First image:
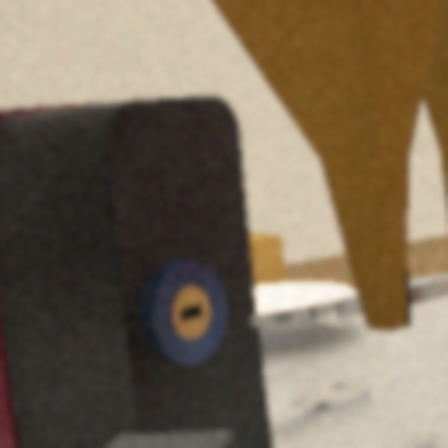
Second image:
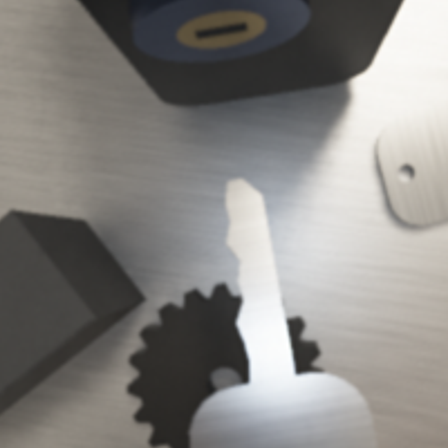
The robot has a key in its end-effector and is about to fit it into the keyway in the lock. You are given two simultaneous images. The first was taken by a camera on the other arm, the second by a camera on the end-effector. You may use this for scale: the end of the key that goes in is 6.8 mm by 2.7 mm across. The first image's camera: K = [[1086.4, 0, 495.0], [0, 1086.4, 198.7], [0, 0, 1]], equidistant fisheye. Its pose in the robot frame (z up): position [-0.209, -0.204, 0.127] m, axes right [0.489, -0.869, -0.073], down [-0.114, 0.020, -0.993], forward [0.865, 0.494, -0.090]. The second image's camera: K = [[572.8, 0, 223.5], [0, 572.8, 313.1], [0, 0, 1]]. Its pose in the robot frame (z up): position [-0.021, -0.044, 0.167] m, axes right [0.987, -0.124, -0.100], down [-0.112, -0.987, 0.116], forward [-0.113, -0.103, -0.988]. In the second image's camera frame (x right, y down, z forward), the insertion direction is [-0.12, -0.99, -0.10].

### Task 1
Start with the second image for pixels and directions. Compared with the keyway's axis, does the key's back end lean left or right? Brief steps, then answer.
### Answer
Tip at [235, 182]
30 mm back along its center line: [271, 383]
If it were straight, that would be at [259, 380]
The difference has a component of 11.3 px right
At about 6.73 px/mm, that's 11.3 / 6.73 = 1.7 mm
Its back end leans asin(1.7 / 30) = 3° that way, so its tip points left
Final answer: Right
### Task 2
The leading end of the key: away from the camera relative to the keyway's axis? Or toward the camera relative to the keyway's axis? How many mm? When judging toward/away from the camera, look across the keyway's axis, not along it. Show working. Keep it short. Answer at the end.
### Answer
The second image: tip at [235, 182], keyway at [221, 30]
The first image: tip at [254, 321], keyway at [191, 312]
Let g be the gap along the axis, d the offset away from the second image's camera, and s the offset to the right in the second image
s ≈ -0.6 mm
In the second image it looks 20.3 mm out along the axis: 0.94 g + 0.35 d = 20.3
In the first image it looks 0.9 mm across the axis (down is positive): 0.98 d - 0.18 s = 0.9
Solving: g = 21.3 mm, d = 0.8 mm
Final answer: Away, 0.8 mm
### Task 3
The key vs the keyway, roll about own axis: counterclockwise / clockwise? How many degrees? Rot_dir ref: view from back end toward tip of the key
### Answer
Clockwise, 2 degrees
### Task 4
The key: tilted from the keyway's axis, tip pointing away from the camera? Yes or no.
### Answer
Yes
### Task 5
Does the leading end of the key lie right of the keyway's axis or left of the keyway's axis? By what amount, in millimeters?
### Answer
Left, 0.6 mm
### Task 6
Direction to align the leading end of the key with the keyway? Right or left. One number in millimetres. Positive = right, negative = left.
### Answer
0.6
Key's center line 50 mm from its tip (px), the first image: [436, 287]
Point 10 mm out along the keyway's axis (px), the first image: [220, 314]
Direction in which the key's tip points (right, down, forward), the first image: [-0.87, 0.20, 0.44]
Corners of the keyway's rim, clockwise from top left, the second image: [193, 30], [246, 21], [247, 30], [197, 39]
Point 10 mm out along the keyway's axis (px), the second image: [229, 102]
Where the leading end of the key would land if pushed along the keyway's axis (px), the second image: [217, 33]
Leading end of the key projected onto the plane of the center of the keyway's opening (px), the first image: [190, 316]
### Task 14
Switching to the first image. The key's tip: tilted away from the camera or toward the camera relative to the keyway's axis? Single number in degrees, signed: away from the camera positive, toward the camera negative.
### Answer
-1
